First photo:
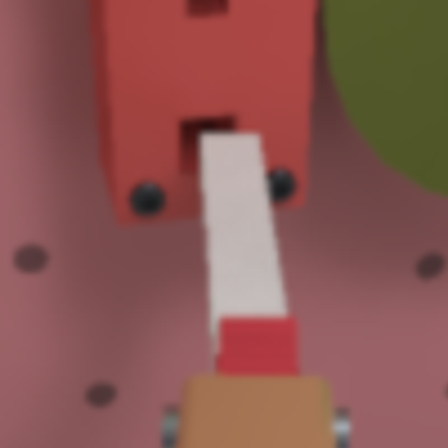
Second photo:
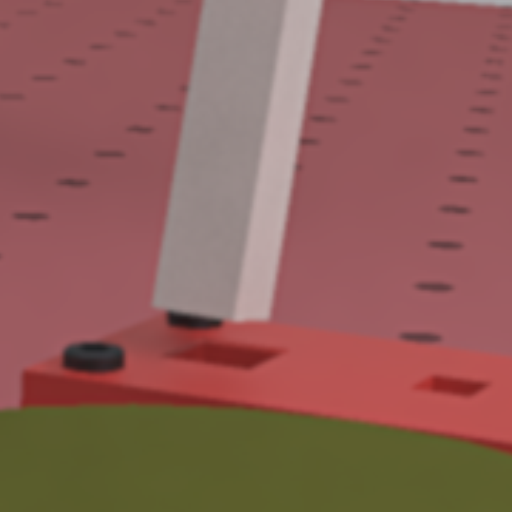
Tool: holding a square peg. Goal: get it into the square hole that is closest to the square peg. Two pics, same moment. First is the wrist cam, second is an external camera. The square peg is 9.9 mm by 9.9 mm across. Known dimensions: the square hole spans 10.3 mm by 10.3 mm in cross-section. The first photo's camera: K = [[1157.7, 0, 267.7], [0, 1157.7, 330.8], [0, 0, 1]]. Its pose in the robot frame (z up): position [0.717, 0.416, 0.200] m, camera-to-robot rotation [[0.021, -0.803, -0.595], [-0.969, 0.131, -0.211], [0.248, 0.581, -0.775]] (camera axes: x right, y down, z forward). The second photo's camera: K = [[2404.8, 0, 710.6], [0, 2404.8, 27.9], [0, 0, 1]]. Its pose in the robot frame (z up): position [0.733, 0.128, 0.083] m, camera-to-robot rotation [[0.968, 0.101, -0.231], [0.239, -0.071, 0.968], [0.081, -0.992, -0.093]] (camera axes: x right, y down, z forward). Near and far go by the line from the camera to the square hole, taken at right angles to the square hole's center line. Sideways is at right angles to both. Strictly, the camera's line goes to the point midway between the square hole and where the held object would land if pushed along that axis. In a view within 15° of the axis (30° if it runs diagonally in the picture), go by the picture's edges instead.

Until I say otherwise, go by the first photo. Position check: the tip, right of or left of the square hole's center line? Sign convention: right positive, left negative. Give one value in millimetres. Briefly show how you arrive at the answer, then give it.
Tip at [229, 160], square hole at [208, 144]
Gap along the axis ≈ 5.1 mm
Pushed straight in, it lands at [223, 147]
Its miss has a component of 13.1 px right
Scale that way ≈ 5.56 px/mm
Offset = 13.1 / 5.56 = 2.4 mm
Final answer: 2.4
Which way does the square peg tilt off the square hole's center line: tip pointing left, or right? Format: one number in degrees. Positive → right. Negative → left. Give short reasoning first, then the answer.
Tip at [229, 160]
30 mm back along its center line: [239, 246]
If it were straight, that would be at [272, 249]
The difference has a component of 29.0 px left
At about 6.4 px/mm, that's 29.0 / 6.4 = 4.5 mm
Its back end leans asin(4.5 / 30) = 9° that way, so its tip points right
Final answer: 9
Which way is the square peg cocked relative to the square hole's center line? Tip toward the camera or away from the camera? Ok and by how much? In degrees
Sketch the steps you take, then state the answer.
Tip at [229, 160]
30 mm back along its center line: [239, 246]
If it were straight, that would be at [272, 249]
The difference has a component of 14.9 px toward the camera
At about 5.24 px/mm, that's 14.9 / 5.24 = 2.8 mm
Its back end leans asin(2.8 / 30) = 5° that way, so its tip points away from the camera
Final answer: 5° away
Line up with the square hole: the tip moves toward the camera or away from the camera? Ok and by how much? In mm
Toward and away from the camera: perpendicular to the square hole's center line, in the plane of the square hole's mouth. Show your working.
The first photo: tip at [229, 160], square hole at [208, 144]
The second photo: tip at [211, 313], square hole at [225, 353]
Let g be the gap along the axis, d the offset away from the first photo's camera, and s the offset to the right in the first photo
s ≈ 2.4 mm
In the first photo it looks 4.0 mm out along the axis: 0.49 g + 0.87 d - 0.01 s = 4.0
In the second photo it looks 4.4 mm out along the axis: 0.97 g + 0.01 d - 0.24 s = 4.4
Solving: g = 5.1 mm, d = 1.7 mm
Final answer: 1.7 mm toward
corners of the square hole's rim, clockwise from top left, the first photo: [179, 121], [236, 116], [235, 167], [180, 173]
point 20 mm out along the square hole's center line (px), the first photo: [233, 199]
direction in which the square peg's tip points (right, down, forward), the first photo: [-0.07, -0.57, 0.82]
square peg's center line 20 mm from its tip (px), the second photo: [240, 138]
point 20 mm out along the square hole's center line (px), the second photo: [236, 180]
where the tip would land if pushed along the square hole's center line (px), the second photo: [208, 357]
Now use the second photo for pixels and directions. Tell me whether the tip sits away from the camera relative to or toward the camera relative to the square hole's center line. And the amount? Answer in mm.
2.3 mm toward
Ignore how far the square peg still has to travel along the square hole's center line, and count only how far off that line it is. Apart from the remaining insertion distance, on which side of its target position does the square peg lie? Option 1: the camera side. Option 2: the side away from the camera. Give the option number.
1
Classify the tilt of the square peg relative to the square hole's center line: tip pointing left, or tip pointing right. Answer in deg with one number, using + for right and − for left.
-6
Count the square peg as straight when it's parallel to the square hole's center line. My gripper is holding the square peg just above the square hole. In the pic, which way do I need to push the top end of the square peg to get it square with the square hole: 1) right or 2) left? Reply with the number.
2
